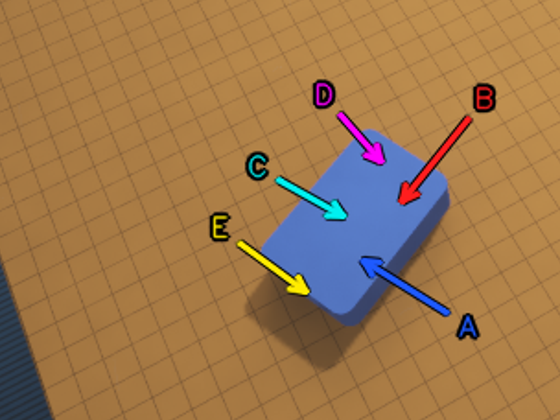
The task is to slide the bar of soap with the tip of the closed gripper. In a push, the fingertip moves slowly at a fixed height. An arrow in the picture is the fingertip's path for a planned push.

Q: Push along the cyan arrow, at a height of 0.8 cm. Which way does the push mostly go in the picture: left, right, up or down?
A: right

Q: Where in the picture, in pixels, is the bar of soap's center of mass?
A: (359, 225)

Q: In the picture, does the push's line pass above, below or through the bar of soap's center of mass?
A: Through it

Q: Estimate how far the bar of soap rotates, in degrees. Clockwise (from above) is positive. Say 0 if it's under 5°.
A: 0
